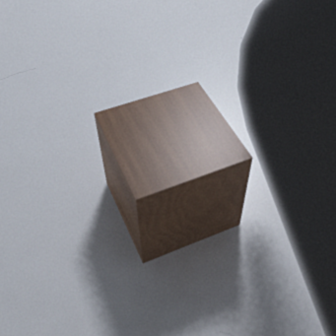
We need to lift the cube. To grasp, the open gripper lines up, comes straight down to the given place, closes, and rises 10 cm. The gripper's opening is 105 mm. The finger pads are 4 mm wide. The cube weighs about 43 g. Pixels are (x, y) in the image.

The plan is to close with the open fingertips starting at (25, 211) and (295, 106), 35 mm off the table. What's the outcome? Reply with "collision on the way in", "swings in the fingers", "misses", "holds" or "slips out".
holds
